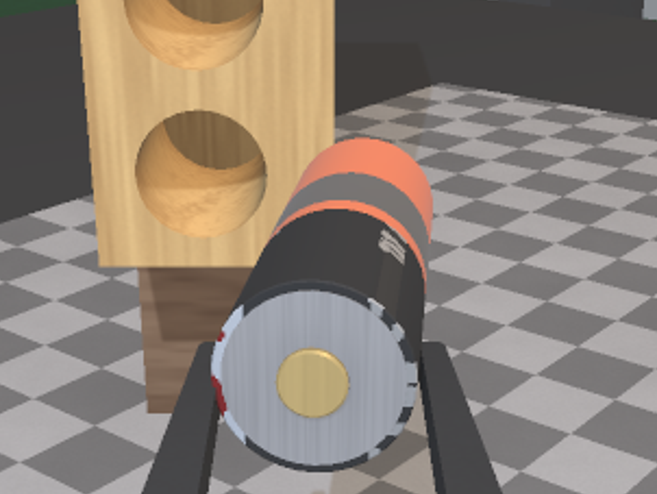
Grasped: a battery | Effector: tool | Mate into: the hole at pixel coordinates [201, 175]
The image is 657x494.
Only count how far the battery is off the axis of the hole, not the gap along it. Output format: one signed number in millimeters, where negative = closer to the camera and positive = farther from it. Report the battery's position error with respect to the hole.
-4.7

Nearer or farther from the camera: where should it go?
farther

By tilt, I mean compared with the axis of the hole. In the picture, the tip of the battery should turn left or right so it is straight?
left

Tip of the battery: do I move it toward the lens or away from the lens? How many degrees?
Toward the lens, 3°

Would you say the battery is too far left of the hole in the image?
No

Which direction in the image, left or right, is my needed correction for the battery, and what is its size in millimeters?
Left, 26.2 mm

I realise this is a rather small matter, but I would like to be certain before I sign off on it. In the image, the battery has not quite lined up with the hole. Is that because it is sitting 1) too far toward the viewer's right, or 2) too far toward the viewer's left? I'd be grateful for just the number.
1
